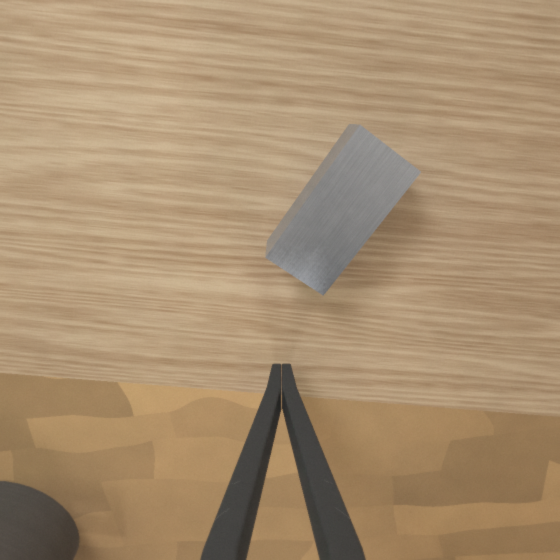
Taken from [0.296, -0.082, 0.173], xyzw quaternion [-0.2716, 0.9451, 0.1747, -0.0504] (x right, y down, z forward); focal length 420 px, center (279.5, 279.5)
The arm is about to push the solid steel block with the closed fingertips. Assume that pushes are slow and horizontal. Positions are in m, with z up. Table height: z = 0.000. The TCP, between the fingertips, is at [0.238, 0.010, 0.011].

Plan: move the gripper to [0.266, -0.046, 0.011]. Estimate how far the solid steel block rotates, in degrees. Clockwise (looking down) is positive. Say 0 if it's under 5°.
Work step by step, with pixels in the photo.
The push goes from [281, 375] to [296, 244].
In the photo, it goes mostly up.
The center of mass is at [336, 209].
The push's line passes left of the center of mass.
Pushing up, left of the center of mass, turns it clockwise.
Answer: 11

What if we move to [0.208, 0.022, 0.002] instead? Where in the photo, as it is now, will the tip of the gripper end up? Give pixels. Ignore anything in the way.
[318, 410]
